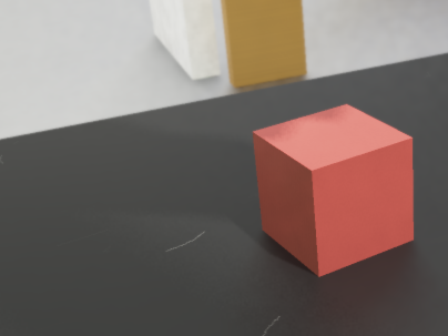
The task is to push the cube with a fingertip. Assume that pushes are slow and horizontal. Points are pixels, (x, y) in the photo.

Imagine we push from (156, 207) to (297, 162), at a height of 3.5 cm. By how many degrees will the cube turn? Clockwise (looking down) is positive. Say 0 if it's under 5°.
0
